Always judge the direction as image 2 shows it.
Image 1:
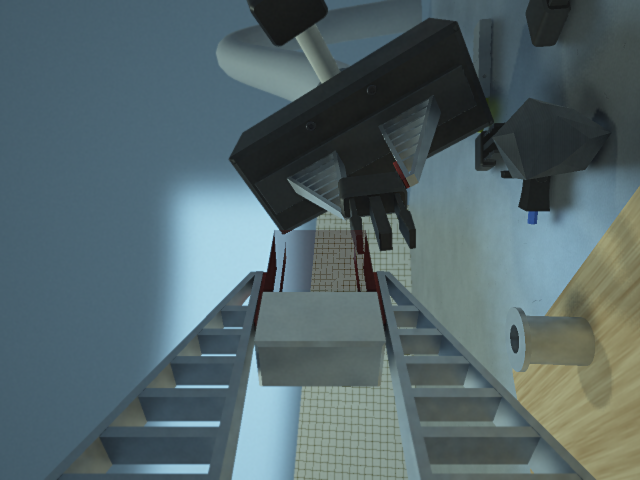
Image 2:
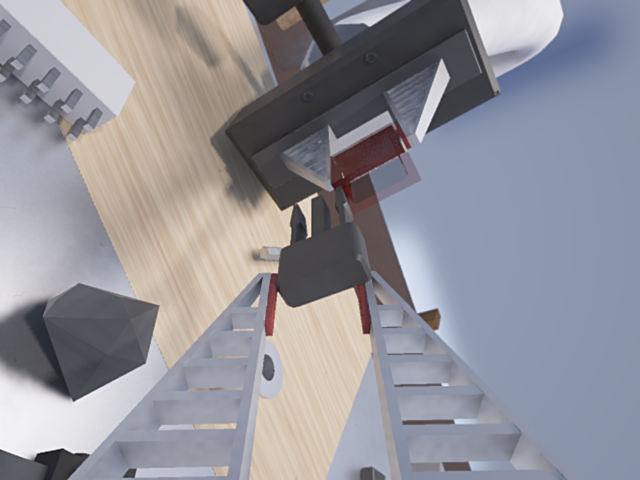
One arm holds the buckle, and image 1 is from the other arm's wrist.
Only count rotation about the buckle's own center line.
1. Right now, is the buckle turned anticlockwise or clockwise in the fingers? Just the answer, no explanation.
Anticlockwise
